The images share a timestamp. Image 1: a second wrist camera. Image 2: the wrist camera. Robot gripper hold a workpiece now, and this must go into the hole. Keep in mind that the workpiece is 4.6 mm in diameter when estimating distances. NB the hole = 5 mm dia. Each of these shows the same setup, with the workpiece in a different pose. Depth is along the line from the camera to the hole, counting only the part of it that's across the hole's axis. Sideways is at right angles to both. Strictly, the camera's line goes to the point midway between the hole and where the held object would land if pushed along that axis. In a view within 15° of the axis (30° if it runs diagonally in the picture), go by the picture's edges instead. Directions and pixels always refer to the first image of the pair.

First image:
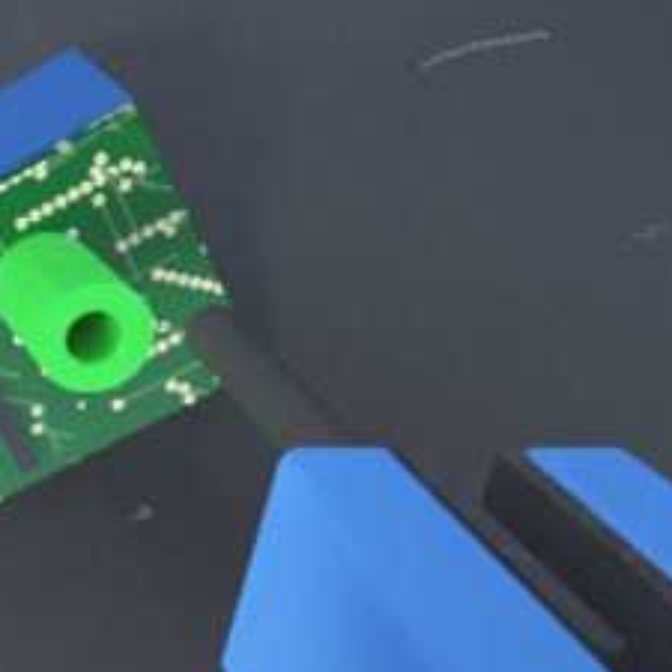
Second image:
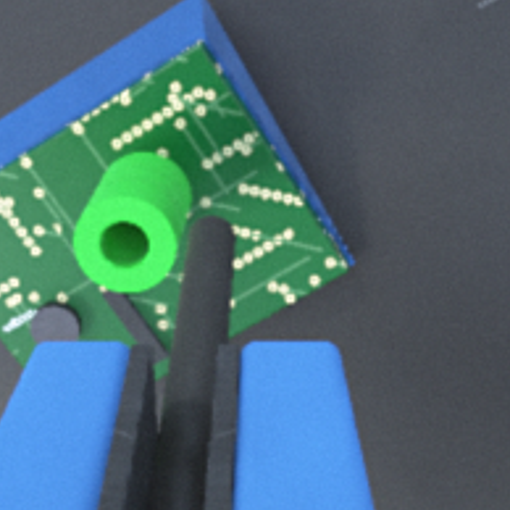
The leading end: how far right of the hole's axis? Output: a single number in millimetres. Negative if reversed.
8.9

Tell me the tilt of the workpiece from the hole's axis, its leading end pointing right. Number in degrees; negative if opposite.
-2
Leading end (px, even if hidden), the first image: (208,326)
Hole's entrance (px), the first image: (95,338)
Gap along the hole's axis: 1.3 mm

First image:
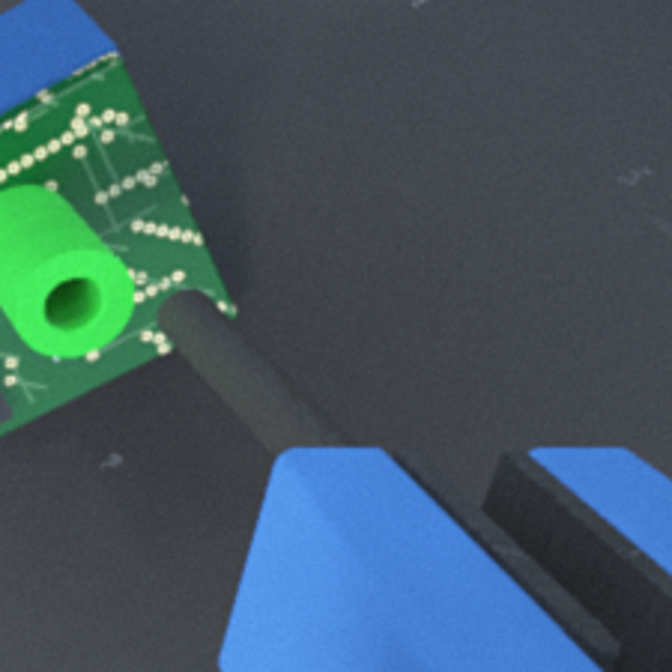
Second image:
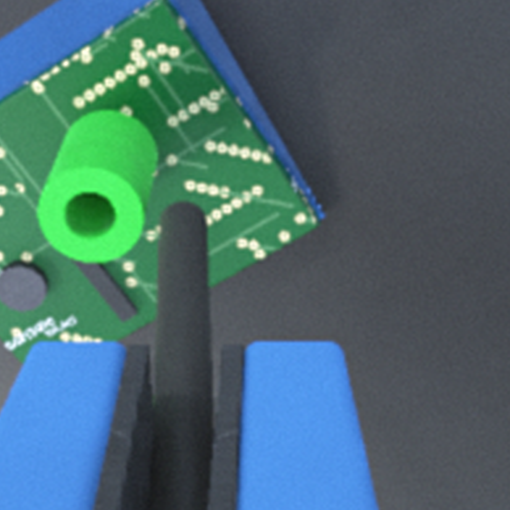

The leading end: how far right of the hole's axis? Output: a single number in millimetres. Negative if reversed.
6.2

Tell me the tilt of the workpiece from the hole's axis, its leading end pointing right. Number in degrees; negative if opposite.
-1
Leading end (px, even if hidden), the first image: (180,309)
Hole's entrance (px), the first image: (74,304)
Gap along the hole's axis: 0.3 mm

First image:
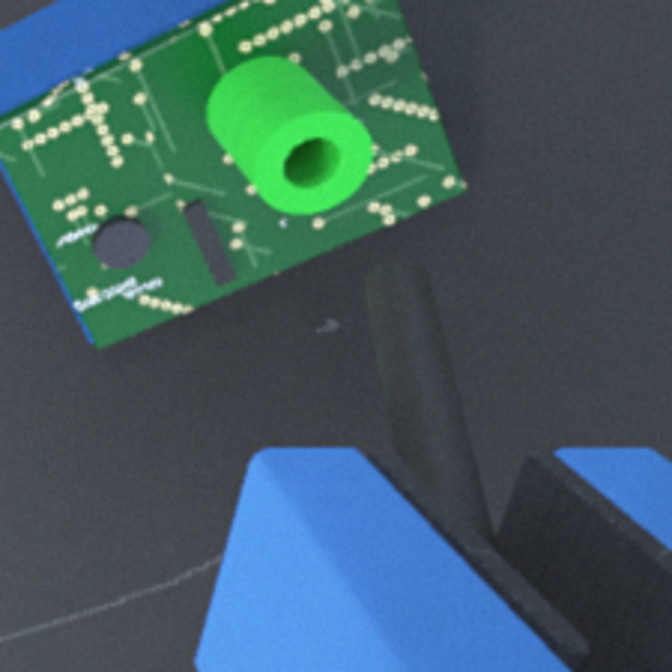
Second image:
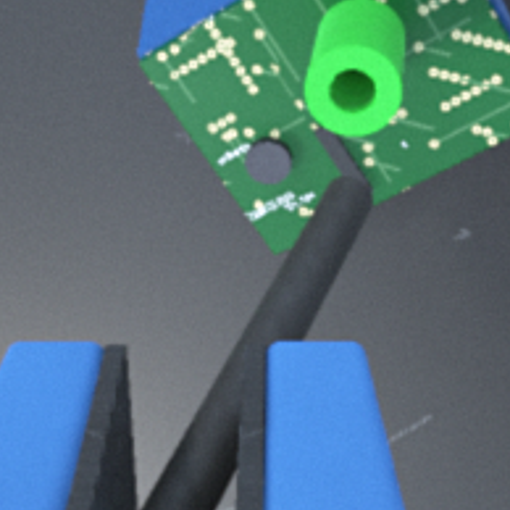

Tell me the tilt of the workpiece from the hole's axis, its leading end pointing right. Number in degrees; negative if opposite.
14
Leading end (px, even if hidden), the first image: (396,280)
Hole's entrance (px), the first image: (313,163)
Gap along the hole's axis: 18.3 mm

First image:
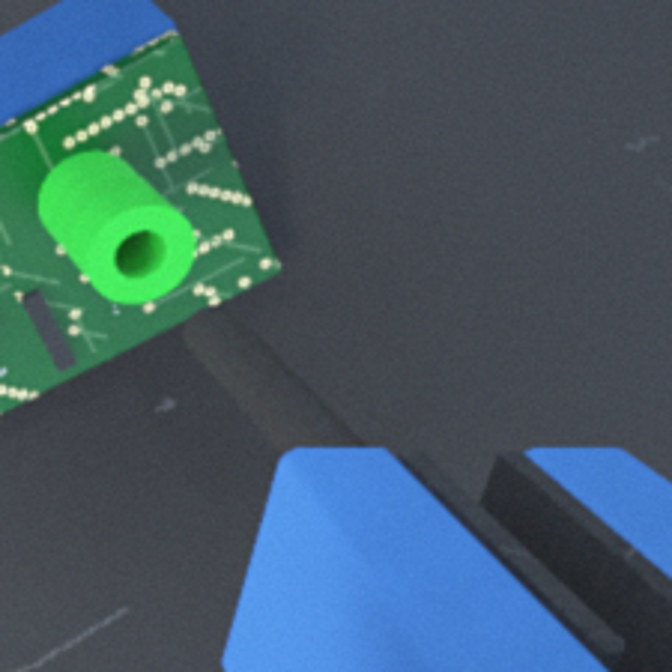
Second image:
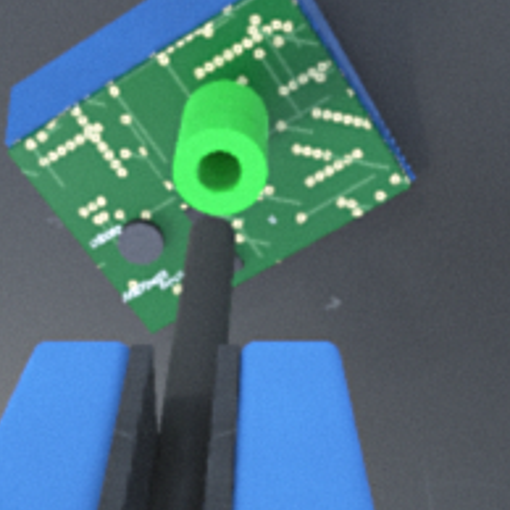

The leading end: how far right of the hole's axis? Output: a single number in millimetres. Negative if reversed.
0.0

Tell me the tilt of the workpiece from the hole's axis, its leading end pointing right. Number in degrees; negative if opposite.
0
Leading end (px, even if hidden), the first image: (208,326)
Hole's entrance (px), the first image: (141,255)
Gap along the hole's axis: 15.3 mm
